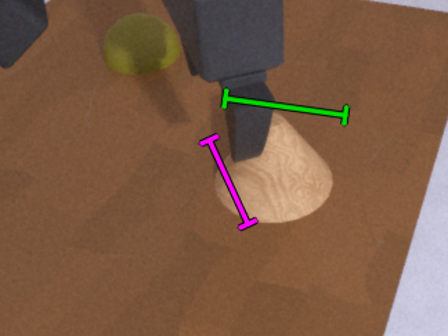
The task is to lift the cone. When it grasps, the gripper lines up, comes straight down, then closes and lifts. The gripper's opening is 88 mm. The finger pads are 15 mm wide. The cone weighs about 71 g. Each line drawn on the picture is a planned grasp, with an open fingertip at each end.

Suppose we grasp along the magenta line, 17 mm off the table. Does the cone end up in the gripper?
No.
